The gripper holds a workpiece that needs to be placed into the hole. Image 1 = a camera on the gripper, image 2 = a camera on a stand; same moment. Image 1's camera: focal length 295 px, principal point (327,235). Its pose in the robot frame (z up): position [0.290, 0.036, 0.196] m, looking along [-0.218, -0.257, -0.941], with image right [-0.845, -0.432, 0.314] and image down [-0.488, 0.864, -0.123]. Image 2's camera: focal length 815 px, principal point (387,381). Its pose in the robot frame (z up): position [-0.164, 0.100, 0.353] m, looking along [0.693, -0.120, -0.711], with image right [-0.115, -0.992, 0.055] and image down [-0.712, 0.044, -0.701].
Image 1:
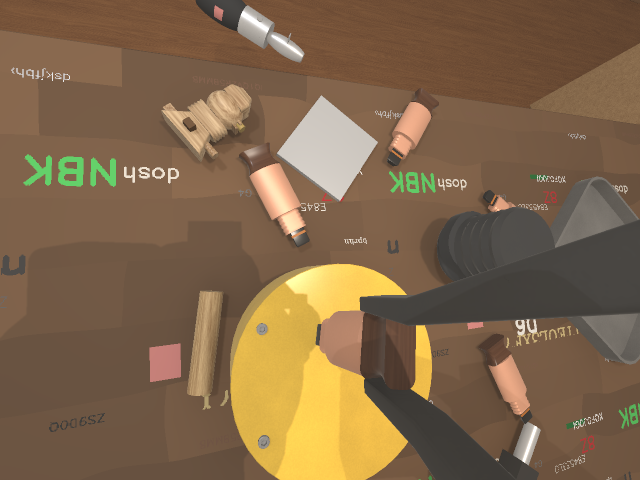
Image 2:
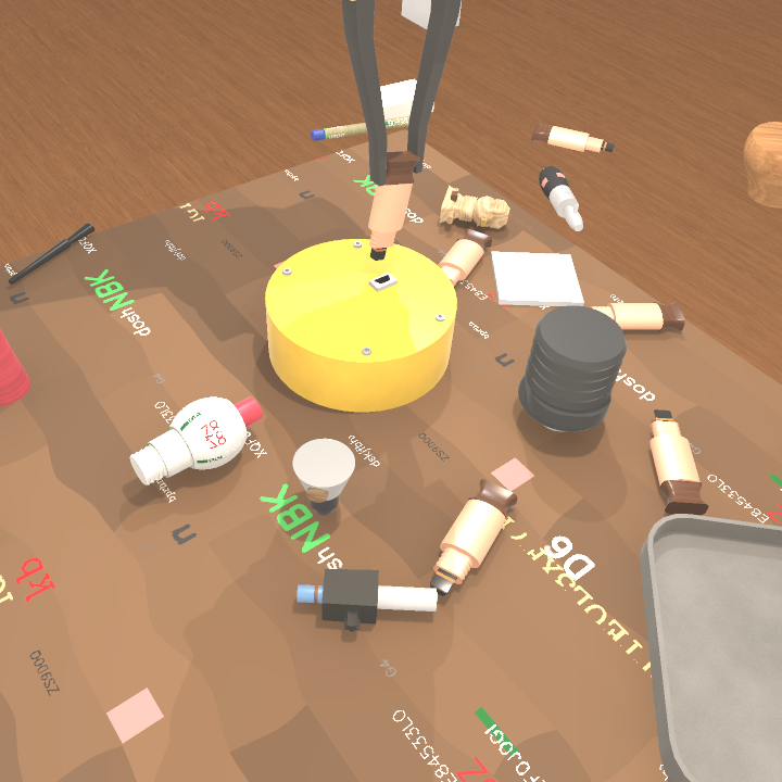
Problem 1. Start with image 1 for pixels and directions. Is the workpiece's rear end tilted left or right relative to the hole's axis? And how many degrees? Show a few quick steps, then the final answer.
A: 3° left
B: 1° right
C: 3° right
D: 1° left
Leading end at (320,334)
50 mm back along its center line: (368,342)
If it were straight, that would be at (362,363)
The difference has a component of 6.3 px right
At about 2.65 px/mm, that's 6.3 / 2.65 = 2.4 mm
Its rear end leans asin(2.4 / 50) = 3° that way, so its leading end points left
Final answer: C
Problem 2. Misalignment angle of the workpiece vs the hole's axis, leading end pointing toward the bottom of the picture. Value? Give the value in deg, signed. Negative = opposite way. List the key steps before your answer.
Leading end at (320,334)
50 mm back along its center line: (368,342)
If it were straight, that would be at (362,363)
The difference has a component of 19.8 px toward the top of the picture
At about 3.03 px/mm, that's 19.8 / 3.03 = 6.5 mm
Its rear end leans asin(6.5 / 50) = 7° that way, so its leading end points toward the bottom of the picture
Final answer: 7
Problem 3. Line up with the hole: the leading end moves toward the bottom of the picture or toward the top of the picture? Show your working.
Leading end at (320,334), hole at (340,339)
Gap along the axis ≈ 5.9 mm
Pushed straight in, it lands at (316,332)
Its miss has a component of 8.9 px toward the top of the picture
Scale that way ≈ 1.97 px/mm
Offset = 8.9 / 1.97 = 4.5 mm
Final answer: Down
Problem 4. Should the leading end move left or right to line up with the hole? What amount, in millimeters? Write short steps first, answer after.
Leading end at (320,334), hole at (340,339)
Gap along the axis ≈ 5.9 mm
Pushed straight in, it lands at (316,332)
Its miss has a component of 23.4 px left
Scale that way ≈ 1.81 px/mm
Offset = 23.4 / 1.81 = 12.9 mm
Final answer: Right, 12.9 mm
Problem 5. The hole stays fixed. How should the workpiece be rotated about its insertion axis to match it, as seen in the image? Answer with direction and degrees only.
counterclockwise 11 degrees
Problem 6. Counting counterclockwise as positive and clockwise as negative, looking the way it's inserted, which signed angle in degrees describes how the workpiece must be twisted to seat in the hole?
11°
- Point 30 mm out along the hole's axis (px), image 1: (364,354)
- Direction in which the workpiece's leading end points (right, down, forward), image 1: [-0.36, 0.25, 0.90]
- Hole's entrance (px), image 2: (383,279)
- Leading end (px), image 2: (378,258)
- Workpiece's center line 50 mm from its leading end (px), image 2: (394,187)
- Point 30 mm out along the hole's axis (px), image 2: (385,238)
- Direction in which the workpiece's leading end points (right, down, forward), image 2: [-0.19, 0.71, 0.68]
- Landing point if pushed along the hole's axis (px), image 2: (377,266)
